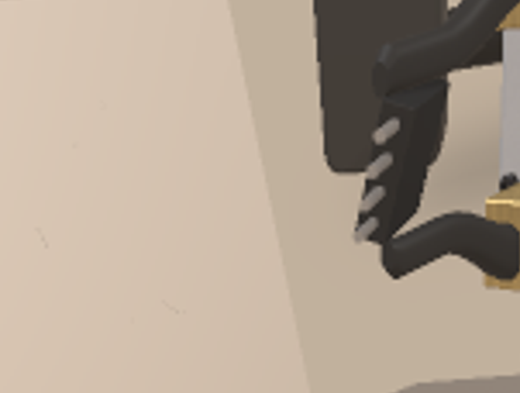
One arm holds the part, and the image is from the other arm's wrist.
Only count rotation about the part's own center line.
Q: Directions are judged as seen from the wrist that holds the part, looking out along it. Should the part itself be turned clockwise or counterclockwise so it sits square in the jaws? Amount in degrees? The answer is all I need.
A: Clockwise, 18°

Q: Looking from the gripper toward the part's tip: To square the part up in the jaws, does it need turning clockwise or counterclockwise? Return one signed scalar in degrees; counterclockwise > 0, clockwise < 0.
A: -18

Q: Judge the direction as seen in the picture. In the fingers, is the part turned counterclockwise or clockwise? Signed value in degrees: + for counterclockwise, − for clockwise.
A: -18
